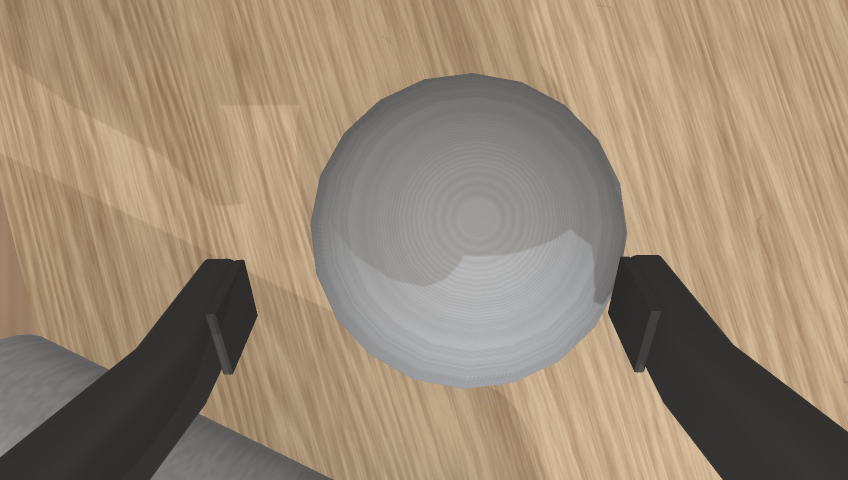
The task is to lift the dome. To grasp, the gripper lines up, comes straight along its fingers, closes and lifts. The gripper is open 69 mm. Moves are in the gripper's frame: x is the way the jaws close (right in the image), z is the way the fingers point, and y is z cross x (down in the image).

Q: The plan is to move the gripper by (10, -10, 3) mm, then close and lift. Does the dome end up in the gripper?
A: No.

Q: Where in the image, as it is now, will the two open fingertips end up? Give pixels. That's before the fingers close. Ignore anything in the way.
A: (300, 237) and (672, 234)

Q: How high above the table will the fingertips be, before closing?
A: 26 mm
